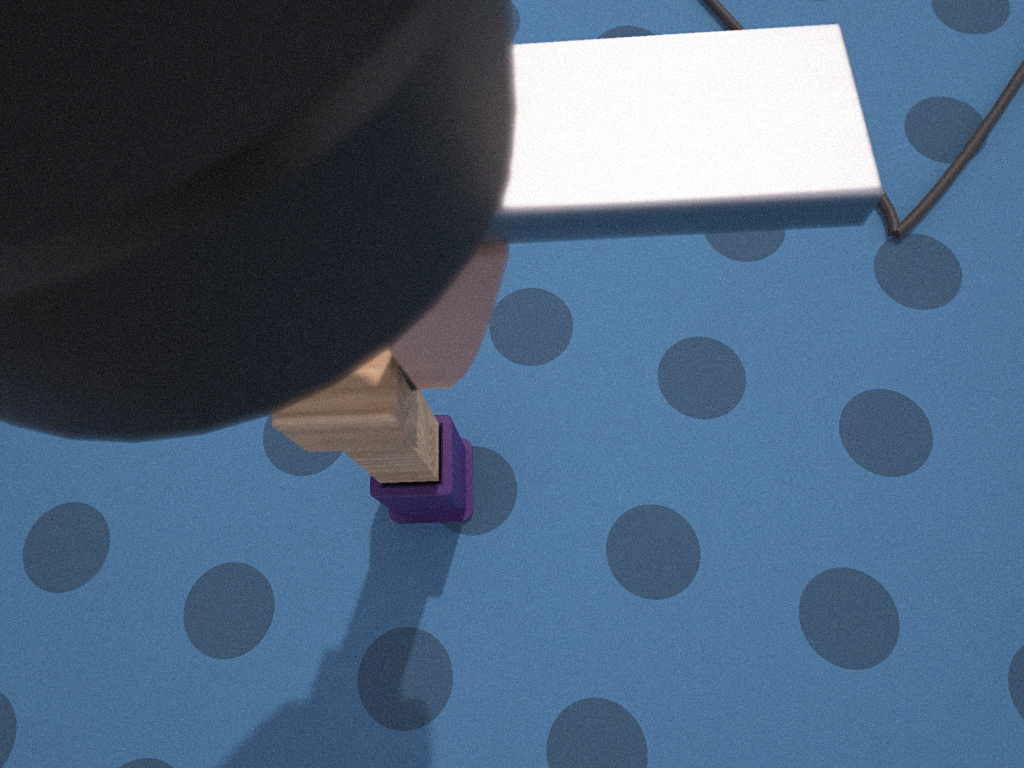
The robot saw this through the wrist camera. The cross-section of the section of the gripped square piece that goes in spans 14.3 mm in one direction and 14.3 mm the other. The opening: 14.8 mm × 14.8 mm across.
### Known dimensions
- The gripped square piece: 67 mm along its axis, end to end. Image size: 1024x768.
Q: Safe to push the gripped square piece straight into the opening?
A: Yes. It's lined up and straight, so slide it straight in.
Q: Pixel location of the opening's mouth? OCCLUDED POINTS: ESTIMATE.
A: (411, 455)
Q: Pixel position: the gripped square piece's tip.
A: (409, 453)
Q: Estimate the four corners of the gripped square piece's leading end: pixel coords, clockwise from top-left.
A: (381, 426), (438, 423), (438, 480), (380, 482)
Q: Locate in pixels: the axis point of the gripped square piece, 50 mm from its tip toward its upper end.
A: (360, 392)
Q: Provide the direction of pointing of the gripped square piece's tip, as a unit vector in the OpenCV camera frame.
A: [0.06, 0.32, 0.95]
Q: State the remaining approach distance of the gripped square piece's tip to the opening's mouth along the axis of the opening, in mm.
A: 2.1 mm
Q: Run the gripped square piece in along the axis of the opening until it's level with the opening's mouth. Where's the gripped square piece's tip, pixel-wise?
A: (411, 454)
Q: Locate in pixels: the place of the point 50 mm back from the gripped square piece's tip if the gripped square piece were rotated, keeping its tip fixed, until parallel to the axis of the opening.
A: (361, 393)
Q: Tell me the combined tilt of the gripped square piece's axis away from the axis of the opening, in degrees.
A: 0°
